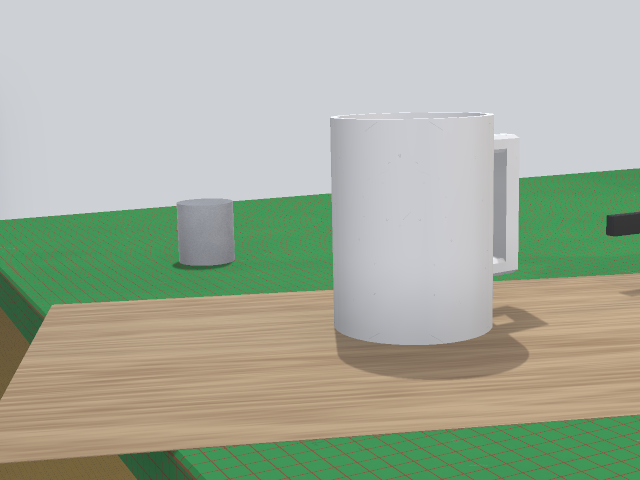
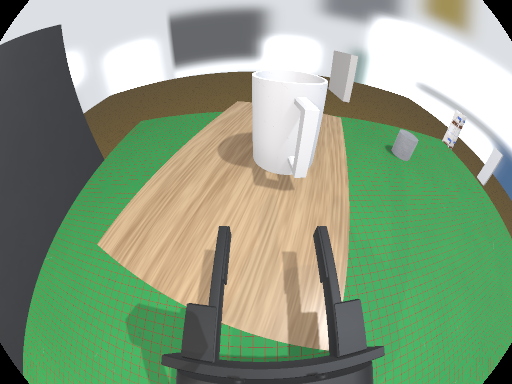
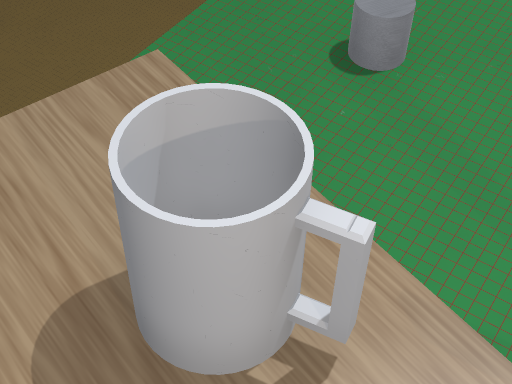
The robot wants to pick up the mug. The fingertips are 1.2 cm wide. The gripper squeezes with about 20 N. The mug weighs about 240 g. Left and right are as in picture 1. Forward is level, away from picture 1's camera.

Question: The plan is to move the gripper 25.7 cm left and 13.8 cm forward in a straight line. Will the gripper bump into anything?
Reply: Yes.
